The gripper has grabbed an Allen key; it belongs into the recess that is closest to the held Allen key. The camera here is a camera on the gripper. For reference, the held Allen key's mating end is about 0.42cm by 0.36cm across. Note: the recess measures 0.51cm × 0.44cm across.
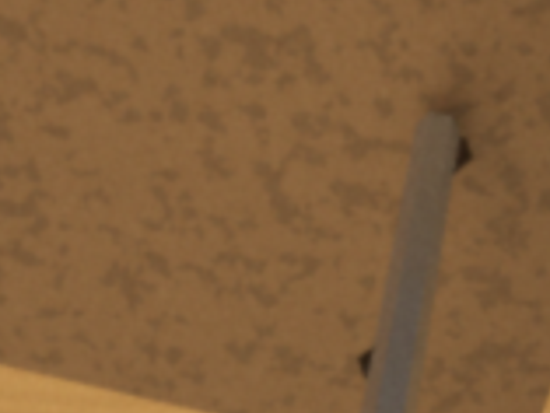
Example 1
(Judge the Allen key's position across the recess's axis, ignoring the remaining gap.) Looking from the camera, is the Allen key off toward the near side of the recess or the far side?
Near side
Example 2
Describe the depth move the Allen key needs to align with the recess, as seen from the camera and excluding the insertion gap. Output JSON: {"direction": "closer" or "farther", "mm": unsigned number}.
{"direction": "farther", "mm": 4}
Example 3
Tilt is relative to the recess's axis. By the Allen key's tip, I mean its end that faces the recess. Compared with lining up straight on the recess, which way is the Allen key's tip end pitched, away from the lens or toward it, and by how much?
Toward the lens, 10°
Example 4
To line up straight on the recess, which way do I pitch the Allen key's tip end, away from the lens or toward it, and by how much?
Away from the lens, 10°
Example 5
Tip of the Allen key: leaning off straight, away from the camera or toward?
Toward
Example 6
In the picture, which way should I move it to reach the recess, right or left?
right
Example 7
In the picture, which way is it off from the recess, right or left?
left
